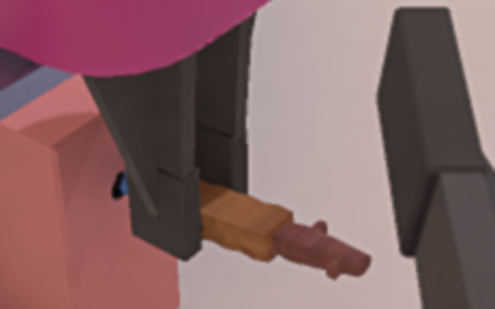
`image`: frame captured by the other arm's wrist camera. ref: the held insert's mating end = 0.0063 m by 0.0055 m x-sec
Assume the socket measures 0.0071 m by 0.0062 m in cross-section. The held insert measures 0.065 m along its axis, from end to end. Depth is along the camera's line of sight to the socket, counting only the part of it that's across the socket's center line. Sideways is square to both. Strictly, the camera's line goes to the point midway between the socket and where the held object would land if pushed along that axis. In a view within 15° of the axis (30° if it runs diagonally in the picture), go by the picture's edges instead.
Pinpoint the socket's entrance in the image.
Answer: (120, 186)

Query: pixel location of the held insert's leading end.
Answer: (129, 184)

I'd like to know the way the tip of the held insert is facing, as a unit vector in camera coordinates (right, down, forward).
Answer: [-0.72, -0.18, 0.68]

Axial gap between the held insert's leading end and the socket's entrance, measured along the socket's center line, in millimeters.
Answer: 2.7 mm

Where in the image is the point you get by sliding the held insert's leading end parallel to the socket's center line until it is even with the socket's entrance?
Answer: (120, 179)

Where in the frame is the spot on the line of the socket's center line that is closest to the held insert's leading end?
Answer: (129, 191)

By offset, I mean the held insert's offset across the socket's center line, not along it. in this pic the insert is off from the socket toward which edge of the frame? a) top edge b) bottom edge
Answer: a

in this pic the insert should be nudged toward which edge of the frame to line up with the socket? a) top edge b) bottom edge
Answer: b

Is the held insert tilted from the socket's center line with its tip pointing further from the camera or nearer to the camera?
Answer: Further

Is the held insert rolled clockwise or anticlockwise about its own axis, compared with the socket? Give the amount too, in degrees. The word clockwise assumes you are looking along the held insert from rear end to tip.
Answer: Unclear from this view: probably between 13° clockwise and 19° anticlockwise. A closer look or another angle would help.

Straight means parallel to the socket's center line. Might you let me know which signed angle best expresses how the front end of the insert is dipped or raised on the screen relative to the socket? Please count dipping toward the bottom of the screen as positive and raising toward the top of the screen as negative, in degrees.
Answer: +5°

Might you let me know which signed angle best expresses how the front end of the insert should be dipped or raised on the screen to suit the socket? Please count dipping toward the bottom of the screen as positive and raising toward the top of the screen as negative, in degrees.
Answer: -5°

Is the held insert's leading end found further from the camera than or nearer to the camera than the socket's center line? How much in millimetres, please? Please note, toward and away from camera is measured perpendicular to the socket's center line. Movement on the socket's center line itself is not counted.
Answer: 1.2 mm nearer

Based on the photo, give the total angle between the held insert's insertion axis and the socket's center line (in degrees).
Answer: 11
